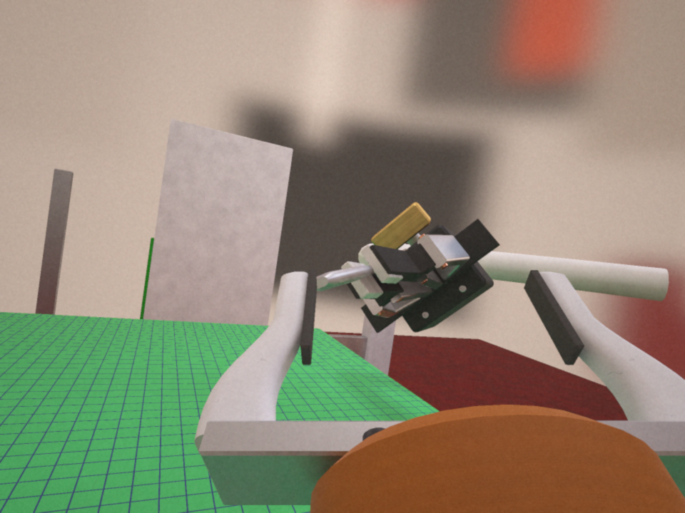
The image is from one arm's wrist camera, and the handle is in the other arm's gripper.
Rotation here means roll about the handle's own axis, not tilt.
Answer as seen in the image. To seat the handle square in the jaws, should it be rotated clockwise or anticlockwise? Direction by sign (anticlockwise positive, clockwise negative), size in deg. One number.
16
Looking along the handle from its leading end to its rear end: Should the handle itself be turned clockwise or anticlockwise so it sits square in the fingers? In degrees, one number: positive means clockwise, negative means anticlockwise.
-16
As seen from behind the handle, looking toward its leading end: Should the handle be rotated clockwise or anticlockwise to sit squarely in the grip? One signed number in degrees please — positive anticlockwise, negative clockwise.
-16
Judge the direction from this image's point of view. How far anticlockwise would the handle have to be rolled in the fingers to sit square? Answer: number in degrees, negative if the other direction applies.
16
